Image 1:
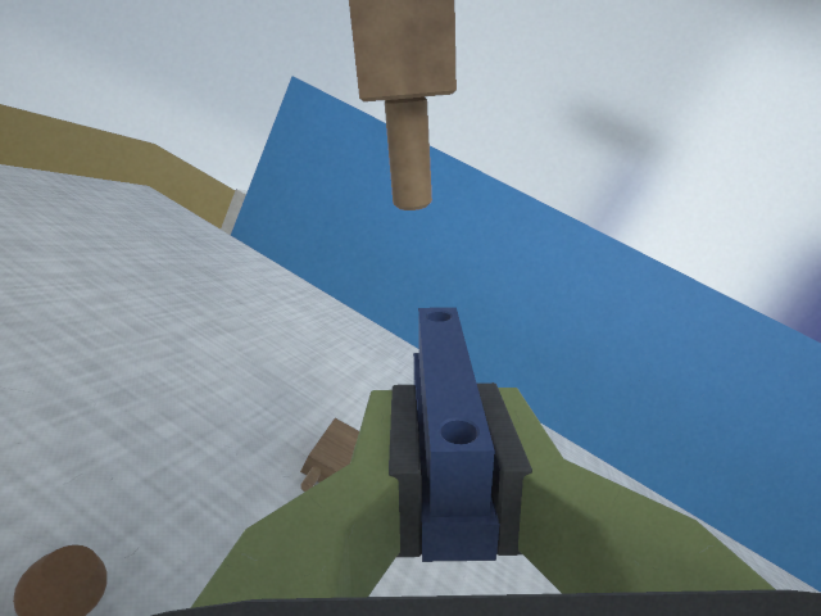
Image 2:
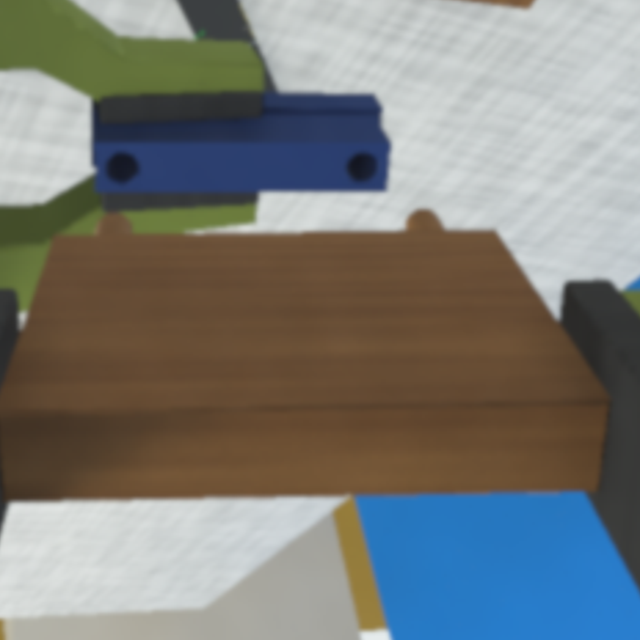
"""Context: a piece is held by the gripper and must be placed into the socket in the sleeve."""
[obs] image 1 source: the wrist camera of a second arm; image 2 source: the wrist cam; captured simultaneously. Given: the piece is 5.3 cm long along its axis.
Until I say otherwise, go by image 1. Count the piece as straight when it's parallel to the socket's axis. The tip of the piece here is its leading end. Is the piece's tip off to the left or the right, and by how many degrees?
The right, 3°
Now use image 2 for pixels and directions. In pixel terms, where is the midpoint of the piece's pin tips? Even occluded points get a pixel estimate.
[268, 225]
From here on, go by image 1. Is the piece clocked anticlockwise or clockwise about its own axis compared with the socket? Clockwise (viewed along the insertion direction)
anticlockwise
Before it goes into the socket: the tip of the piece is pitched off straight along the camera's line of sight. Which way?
Away from the lens
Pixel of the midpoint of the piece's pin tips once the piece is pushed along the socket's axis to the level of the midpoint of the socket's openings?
[408, 361]
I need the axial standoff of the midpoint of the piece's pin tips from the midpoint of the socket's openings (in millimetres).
38.7
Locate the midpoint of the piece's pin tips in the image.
[405, 172]
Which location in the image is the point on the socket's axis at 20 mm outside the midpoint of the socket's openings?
[448, 271]
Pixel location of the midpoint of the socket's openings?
[446, 361]
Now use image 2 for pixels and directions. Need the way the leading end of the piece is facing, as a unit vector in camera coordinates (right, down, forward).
[-0.02, -0.31, 0.95]
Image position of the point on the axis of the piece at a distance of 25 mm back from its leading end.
[281, 309]
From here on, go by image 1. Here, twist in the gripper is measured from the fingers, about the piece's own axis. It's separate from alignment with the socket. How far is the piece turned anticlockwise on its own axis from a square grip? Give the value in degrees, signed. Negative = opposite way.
0
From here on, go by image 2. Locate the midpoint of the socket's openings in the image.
[243, 167]
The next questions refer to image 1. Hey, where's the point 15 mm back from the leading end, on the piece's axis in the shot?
[398, 77]
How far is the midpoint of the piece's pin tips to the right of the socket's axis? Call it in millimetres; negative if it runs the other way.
-8.0
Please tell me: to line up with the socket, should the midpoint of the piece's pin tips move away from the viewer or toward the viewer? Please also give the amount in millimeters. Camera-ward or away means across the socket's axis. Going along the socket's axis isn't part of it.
0.5 mm away
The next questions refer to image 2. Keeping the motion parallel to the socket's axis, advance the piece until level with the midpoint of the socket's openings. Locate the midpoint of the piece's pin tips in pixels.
[245, 127]
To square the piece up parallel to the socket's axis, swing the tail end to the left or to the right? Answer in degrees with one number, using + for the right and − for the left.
+2
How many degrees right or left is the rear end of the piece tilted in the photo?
2° left.
